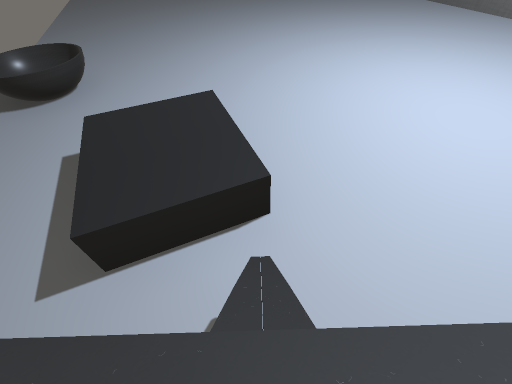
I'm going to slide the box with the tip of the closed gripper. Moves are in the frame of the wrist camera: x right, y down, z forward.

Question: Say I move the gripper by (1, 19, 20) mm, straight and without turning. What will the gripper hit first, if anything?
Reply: Nothing

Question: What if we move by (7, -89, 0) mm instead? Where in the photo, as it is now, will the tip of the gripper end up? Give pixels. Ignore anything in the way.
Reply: (272, 107)

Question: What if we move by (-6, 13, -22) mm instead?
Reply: (249, 300)
